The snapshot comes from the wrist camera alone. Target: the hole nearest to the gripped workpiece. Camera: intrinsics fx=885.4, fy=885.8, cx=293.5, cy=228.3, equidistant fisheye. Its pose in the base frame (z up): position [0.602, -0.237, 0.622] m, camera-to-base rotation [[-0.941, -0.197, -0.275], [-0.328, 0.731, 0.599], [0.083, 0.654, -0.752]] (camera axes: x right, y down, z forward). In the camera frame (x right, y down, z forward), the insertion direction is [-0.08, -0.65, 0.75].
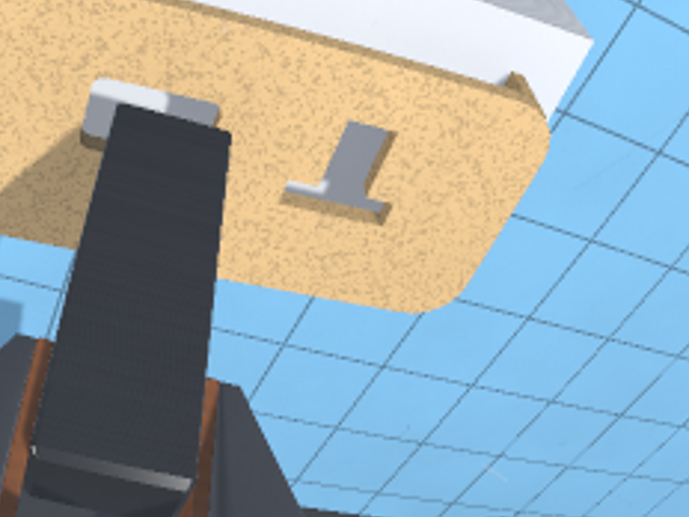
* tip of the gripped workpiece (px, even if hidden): [167, 139]
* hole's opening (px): [149, 126]
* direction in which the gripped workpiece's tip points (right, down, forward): [0.02, -0.70, 0.71]
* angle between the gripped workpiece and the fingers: 0 degrees
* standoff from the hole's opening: 3 mm
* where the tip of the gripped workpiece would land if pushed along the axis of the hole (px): [168, 130]
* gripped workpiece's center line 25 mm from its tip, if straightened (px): [163, 232]

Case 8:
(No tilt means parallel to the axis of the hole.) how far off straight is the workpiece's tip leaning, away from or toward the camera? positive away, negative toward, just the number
-4°

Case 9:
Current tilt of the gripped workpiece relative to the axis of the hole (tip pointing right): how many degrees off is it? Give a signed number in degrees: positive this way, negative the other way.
5

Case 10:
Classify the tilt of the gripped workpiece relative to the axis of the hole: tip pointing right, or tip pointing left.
right

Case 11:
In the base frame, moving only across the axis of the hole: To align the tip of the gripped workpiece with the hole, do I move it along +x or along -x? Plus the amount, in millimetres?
3 mm +x

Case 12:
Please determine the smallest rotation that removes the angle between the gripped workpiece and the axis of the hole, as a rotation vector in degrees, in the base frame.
[5, -4, 0]

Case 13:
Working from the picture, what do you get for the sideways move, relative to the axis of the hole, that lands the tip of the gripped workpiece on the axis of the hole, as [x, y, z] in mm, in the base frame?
[3.5, -0.1, 0.0]

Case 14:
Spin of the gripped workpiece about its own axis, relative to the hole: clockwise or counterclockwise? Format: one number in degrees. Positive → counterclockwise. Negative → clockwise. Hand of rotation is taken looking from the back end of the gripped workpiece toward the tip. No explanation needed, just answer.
0
